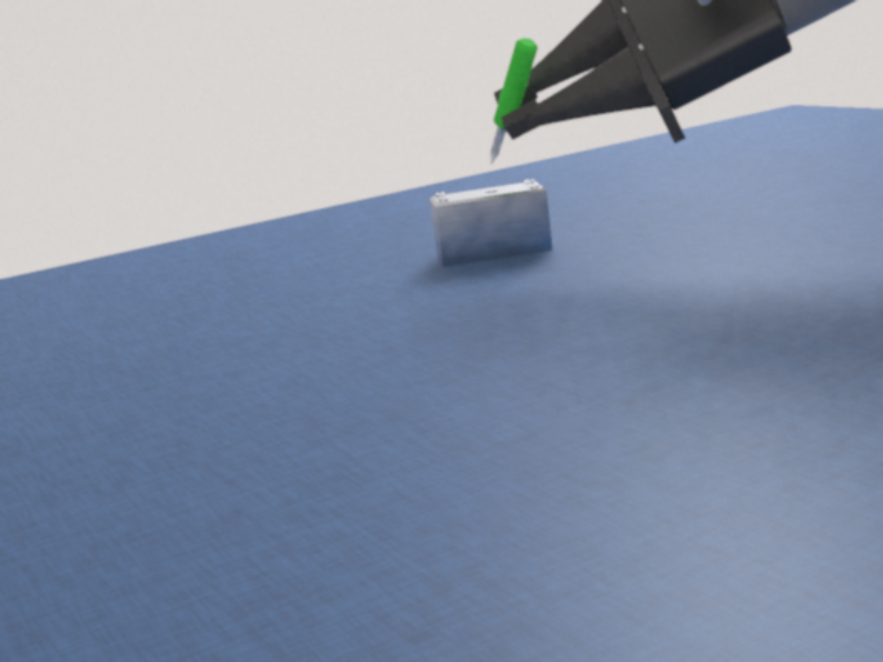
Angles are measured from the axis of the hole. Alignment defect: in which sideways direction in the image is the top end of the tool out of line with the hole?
Right

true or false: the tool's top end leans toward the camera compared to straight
true

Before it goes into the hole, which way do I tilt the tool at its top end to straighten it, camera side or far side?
Far side

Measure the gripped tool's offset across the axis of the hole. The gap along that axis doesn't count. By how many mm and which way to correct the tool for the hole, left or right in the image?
1.4 mm left

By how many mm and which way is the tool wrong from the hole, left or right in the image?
1.4 mm right
